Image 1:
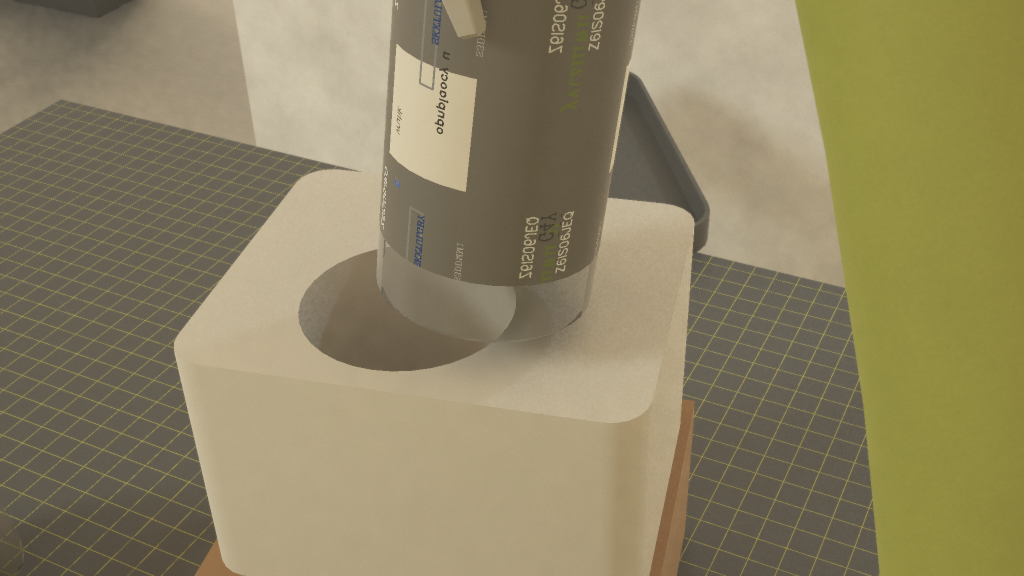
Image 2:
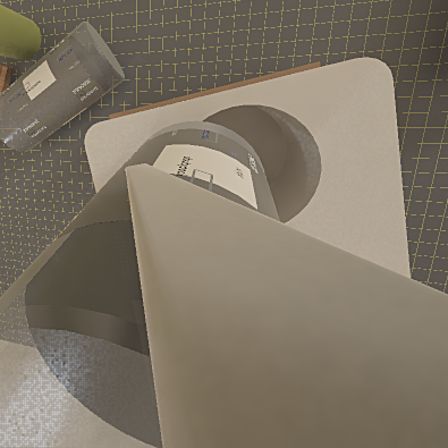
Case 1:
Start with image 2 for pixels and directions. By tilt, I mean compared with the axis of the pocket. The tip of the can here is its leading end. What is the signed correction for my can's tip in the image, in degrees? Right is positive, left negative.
-5°
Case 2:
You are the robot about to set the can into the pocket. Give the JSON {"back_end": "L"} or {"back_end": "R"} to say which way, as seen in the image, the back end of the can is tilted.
{"back_end": "L"}
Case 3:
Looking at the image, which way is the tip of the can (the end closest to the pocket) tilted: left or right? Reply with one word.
right
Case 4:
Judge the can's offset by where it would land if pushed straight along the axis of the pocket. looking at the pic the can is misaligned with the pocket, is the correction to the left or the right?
to the right
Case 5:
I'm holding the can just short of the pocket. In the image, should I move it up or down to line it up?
up
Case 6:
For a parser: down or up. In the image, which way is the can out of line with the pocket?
down
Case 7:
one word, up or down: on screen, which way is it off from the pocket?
down
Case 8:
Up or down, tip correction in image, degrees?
Down 7°
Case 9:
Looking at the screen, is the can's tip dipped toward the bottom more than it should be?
No
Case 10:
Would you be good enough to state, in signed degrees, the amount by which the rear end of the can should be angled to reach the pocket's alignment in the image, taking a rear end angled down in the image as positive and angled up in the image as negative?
-7°
